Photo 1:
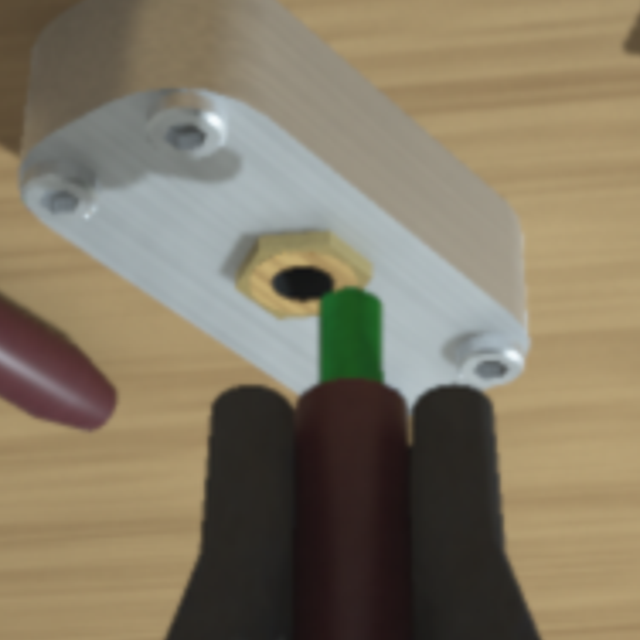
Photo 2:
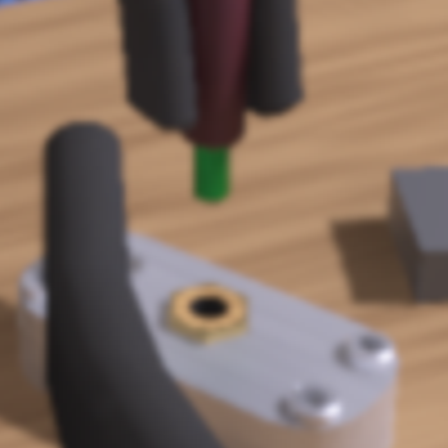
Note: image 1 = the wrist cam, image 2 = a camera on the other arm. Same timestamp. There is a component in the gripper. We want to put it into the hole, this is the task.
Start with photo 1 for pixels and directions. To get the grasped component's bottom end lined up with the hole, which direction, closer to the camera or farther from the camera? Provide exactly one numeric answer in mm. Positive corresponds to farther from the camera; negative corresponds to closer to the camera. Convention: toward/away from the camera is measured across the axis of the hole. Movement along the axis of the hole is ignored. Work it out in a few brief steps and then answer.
Photo 1: tip at (350, 299), hole at (303, 283)
Photo 2: tip at (210, 197), hole at (208, 307)
Let g be the gap along the axis, d the offset away from photo 1's camera, and s the offset to the right in photo 1
s ≈ 4.2 mm
In photo 1 it looks 1.3 mm out along the axis: 0.82 g + 0.57 d - 0.01 s = 1.3
In photo 2 it looks 16.1 mm out along the axis: 0.81 g - 0.56 d + 0.19 s = 16.1
Solving: g = 10.3 mm, d = -12.4 mm
=> 12.4

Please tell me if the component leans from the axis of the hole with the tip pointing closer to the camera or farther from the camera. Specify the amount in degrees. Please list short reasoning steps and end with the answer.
Tip at (350, 299)
30 mm back along its center line: (353, 617)
If it were straight, that would be at (352, 619)
The difference has a component of 1.7 px closer to the camera
At about 5.57 px/mm, that's 1.7 / 5.57 = 0.3 mm
Its back end leans asin(0.3 / 30) = 1° that way, so its tip points farther from the camera
=> Farther, 1°
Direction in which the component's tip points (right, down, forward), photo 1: [0.00, -0.83, 0.55]
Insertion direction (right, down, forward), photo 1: [0.00, -0.84, 0.54]
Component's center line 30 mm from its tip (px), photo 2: (215, 15)
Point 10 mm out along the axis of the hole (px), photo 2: (210, 250)
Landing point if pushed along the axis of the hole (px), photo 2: (209, 255)
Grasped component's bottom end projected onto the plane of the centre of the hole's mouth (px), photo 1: (349, 202)
